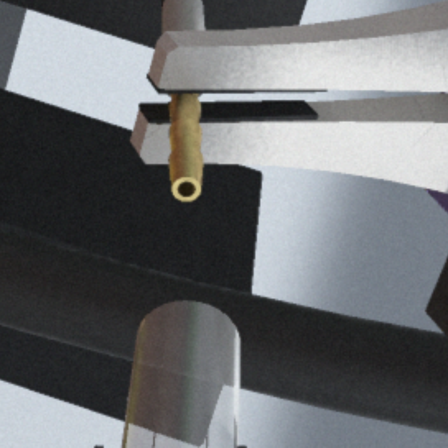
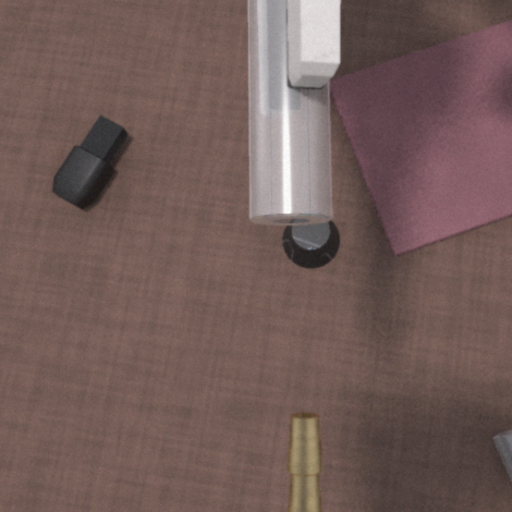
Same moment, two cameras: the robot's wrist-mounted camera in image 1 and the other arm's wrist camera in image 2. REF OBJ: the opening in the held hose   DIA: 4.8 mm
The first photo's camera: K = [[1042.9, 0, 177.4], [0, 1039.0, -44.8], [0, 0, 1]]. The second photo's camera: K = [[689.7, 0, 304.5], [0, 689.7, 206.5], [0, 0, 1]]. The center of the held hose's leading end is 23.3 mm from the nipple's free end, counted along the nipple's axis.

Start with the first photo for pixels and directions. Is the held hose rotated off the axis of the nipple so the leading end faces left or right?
right

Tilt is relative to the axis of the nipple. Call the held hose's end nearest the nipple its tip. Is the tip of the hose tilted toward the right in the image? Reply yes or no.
yes

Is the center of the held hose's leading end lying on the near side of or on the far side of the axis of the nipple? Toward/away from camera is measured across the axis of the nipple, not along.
far side

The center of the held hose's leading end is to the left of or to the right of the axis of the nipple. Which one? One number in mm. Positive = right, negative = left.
-0.1
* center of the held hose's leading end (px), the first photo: (188, 340)
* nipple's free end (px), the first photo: (186, 189)
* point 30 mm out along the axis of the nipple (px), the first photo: (190, 377)
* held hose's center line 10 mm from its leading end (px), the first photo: (182, 419)
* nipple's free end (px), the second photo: (305, 415)
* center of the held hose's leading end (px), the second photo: (291, 221)
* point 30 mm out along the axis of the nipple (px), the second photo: (305, 166)
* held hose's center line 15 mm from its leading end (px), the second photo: (289, 101)
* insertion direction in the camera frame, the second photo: [0.00, 1.00, -0.07]
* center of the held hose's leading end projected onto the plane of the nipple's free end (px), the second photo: (290, 416)
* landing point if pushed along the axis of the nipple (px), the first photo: (185, 201)
